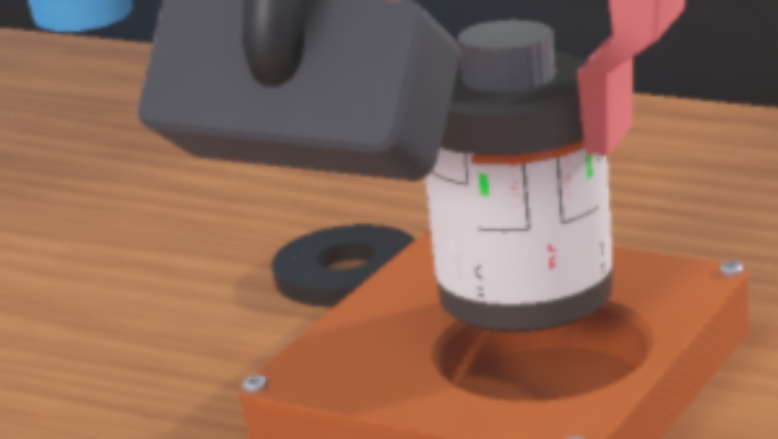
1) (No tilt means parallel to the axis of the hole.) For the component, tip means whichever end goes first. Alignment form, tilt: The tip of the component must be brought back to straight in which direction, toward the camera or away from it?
The tip must be brought back 2° away from the camera.
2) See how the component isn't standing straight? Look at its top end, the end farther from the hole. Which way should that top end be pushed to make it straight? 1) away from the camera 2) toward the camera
2
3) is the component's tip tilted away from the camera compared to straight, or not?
no
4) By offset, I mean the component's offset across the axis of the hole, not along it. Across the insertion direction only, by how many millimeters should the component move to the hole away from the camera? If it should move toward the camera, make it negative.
-17 mm
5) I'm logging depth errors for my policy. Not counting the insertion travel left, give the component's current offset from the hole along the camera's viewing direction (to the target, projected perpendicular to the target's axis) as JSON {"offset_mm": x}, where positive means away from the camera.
{"offset_mm": 17}
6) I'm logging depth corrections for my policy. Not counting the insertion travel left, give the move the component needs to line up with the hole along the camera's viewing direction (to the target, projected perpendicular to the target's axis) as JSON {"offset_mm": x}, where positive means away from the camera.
{"offset_mm": -17}
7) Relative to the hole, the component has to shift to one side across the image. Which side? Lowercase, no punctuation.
right
